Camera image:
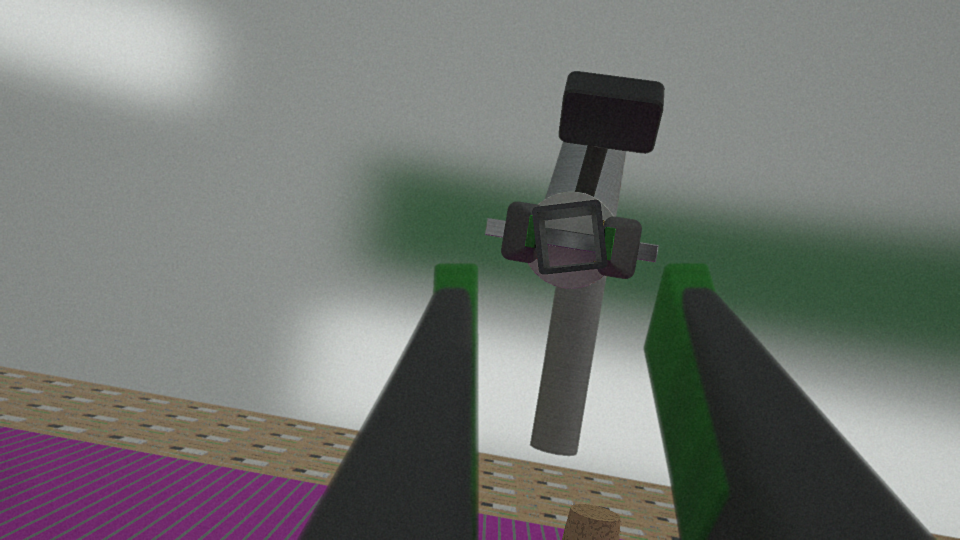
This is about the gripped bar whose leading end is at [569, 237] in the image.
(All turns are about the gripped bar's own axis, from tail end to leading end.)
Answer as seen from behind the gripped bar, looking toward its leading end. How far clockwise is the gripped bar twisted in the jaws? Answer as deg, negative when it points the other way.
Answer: 16
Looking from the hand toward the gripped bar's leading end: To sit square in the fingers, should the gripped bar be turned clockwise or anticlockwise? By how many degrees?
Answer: 16 deg anticlockwise
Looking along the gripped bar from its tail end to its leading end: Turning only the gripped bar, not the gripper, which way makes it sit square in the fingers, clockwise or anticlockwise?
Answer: anticlockwise
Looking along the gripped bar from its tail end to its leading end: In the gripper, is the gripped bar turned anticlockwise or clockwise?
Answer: clockwise
